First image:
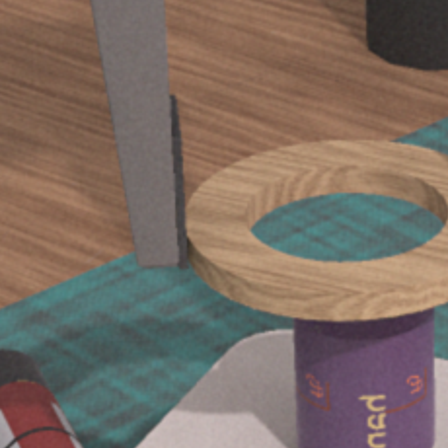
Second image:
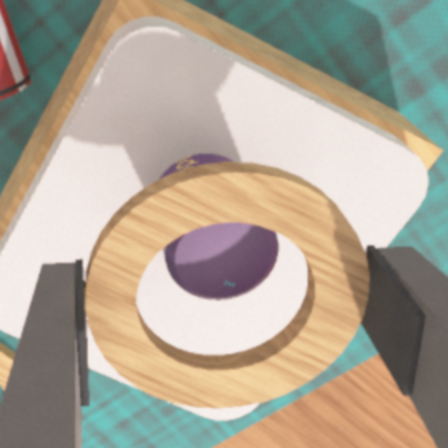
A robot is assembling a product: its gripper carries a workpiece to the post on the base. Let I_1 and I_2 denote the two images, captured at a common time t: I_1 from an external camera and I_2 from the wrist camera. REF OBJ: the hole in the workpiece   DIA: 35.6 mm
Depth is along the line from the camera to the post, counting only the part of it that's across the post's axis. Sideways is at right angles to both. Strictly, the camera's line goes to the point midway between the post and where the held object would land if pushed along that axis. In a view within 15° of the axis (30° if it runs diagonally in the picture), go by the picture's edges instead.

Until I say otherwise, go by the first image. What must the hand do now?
It's lined up and straight, so guide it straight on.
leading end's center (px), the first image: (347, 240)
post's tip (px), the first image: (363, 294)
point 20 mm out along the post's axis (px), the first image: (361, 194)
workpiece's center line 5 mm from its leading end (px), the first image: (347, 214)
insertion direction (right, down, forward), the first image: [-0.02, 0.89, 0.45]
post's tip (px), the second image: (223, 257)
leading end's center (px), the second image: (220, 285)
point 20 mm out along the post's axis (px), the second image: (241, 308)
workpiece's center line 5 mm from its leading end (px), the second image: (224, 299)
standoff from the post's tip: 11 mm
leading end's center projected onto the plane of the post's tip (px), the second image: (211, 258)
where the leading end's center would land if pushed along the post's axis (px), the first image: (349, 295)
